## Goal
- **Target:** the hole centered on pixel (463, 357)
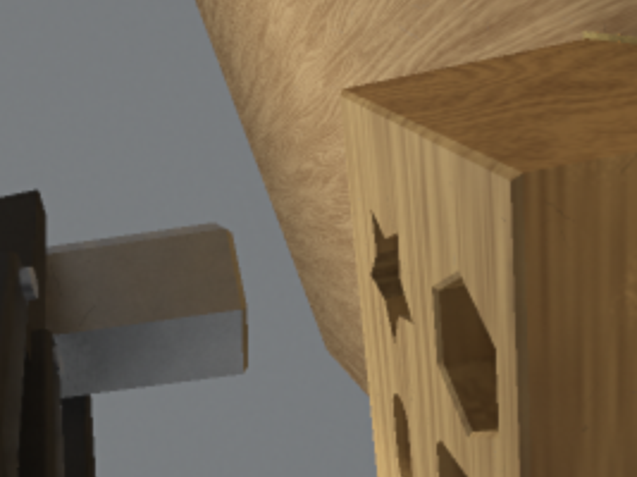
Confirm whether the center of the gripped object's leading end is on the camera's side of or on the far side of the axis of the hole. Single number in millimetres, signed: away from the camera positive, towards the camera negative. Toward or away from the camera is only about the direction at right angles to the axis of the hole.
-10

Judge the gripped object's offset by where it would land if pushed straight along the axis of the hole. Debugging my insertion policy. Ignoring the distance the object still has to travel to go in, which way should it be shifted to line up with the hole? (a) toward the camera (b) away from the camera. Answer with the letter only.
b

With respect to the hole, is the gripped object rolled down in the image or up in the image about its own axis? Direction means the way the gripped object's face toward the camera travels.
down

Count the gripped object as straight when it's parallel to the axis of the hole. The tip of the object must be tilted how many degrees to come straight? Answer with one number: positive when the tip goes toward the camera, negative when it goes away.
+4°

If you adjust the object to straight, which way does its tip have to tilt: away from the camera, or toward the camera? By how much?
Toward the camera, 4 degrees

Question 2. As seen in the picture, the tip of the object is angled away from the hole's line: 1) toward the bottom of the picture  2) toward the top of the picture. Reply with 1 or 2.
1

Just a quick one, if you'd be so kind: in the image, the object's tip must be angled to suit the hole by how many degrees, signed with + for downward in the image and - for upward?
-2°

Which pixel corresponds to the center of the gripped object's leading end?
[234, 294]

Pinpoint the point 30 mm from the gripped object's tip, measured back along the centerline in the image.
[82, 315]

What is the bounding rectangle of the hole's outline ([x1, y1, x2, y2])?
[434, 278, 496, 433]

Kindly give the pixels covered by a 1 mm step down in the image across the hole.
5.1

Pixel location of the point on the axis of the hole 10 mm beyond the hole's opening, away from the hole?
[411, 365]

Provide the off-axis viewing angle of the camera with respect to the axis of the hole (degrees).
73°

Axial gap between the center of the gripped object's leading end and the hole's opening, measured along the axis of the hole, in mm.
42 mm

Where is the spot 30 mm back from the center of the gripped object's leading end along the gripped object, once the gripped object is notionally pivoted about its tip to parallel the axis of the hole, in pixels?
[83, 321]

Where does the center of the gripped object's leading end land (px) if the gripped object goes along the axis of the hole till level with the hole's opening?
[458, 255]

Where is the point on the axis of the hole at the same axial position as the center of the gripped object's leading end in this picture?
[249, 391]

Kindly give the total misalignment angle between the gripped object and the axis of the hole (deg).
4°
